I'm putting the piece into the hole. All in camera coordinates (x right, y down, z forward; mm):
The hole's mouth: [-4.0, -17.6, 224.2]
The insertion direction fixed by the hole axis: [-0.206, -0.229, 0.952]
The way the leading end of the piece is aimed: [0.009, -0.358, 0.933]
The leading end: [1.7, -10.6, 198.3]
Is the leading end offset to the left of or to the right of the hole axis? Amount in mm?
Right, 0.1 mm

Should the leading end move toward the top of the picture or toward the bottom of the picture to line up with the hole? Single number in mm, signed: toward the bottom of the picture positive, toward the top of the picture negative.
-0.8

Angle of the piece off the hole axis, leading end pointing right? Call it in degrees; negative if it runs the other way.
12

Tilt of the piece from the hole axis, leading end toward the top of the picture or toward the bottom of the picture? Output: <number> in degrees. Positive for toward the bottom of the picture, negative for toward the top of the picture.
-7
